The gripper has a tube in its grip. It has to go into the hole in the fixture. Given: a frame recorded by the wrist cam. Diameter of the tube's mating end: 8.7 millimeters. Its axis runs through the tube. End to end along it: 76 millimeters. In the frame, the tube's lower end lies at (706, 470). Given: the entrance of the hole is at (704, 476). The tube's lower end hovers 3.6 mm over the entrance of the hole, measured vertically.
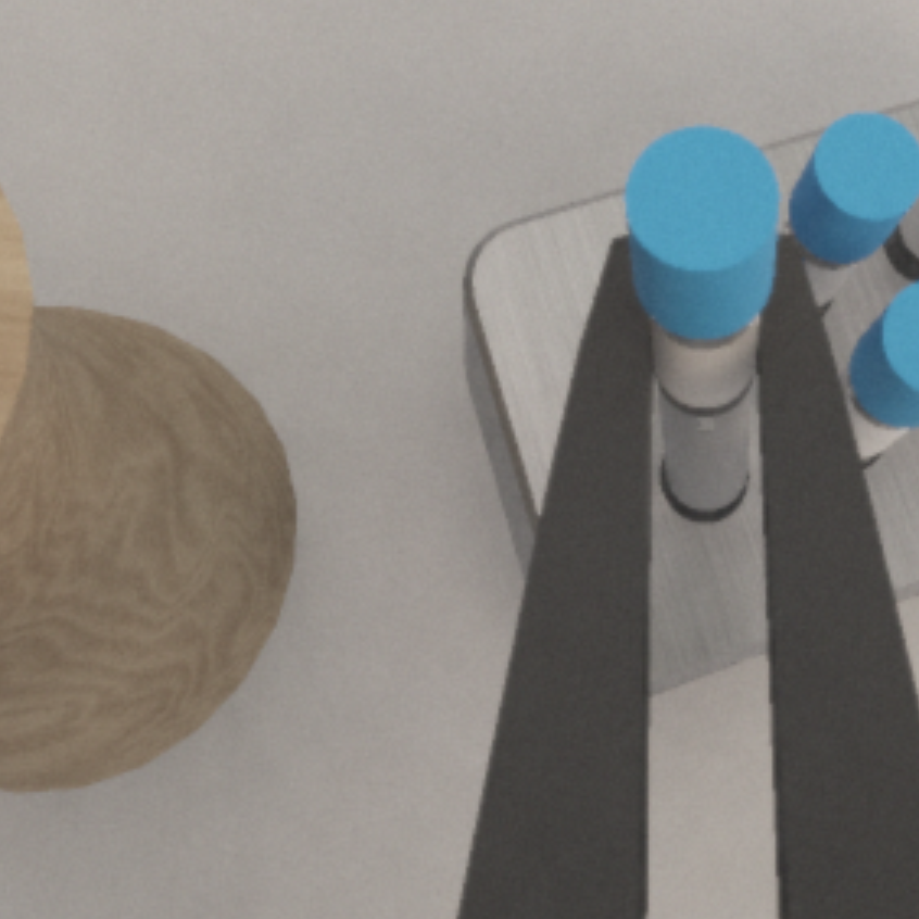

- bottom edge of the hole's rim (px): (704, 523)
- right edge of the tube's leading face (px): (743, 470)
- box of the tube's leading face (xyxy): [669, 433, 743, 508]
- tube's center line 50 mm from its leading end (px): (704, 321)
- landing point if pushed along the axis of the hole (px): (702, 476)
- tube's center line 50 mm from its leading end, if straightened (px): (783, 368)

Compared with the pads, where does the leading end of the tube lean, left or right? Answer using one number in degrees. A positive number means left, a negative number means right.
0.0

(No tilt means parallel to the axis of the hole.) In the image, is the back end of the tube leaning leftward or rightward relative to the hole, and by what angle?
Leftward, 7.3°

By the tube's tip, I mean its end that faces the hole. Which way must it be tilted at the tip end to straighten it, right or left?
left

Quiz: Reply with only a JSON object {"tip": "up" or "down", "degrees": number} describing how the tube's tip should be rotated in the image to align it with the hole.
{"tip": "up", "degrees": 4.3}
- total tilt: 8.5°
